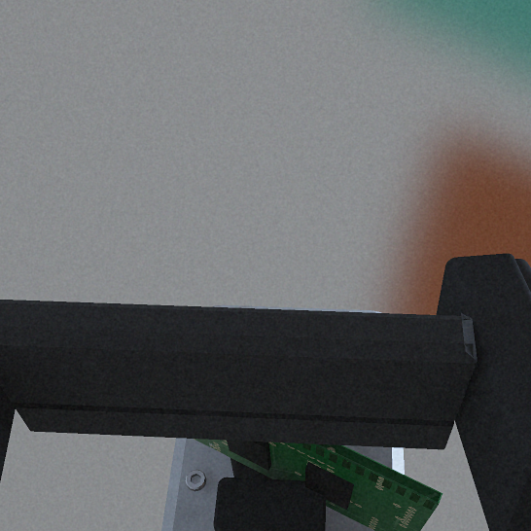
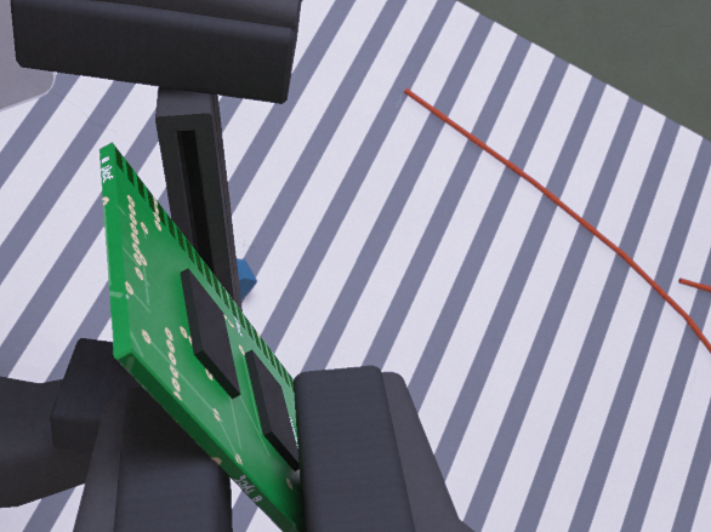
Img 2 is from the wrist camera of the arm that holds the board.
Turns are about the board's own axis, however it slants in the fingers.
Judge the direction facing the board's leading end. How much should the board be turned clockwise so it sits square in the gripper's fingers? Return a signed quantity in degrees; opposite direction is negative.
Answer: -23
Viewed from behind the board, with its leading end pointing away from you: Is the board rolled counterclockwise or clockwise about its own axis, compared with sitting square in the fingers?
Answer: counterclockwise
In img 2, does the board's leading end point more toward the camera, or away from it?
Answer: away
